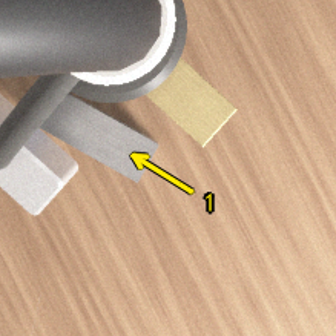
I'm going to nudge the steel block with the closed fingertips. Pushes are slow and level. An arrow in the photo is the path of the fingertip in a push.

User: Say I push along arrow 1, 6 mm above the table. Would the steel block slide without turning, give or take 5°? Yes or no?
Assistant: Yes
